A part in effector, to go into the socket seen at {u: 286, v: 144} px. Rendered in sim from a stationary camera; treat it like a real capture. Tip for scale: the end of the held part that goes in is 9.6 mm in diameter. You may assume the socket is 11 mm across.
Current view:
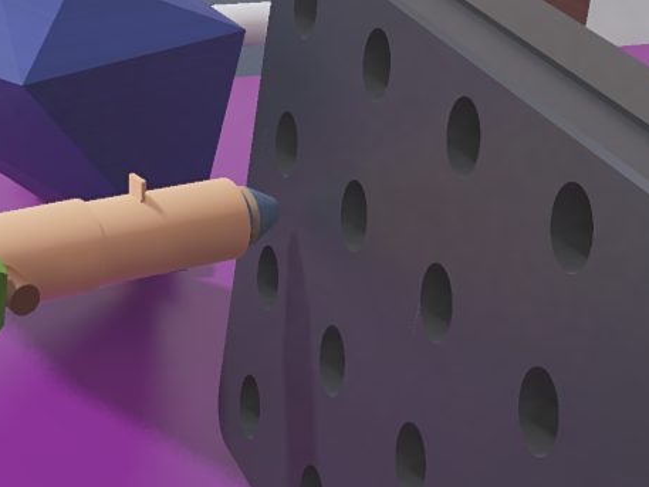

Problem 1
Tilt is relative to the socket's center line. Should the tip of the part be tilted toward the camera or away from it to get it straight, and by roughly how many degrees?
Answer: Toward the camera, 13°
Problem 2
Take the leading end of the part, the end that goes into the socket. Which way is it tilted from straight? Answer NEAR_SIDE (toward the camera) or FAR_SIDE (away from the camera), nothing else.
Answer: FAR_SIDE
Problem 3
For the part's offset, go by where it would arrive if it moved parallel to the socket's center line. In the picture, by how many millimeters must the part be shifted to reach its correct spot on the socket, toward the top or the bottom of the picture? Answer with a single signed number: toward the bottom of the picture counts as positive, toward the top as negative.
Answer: -11 mm
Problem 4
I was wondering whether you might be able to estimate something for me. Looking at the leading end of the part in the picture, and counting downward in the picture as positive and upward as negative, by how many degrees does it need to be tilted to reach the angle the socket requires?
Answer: +10°
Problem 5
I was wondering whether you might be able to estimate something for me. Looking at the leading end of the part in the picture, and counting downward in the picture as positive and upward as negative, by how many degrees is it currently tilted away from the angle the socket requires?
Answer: -10°
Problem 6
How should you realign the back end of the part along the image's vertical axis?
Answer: Tilt it up
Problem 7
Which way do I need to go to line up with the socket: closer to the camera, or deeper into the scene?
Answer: Deeper into the scene.
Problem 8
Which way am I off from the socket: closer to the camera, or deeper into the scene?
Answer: Closer to the camera.
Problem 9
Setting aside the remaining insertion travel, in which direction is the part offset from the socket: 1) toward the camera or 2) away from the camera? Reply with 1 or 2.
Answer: 1
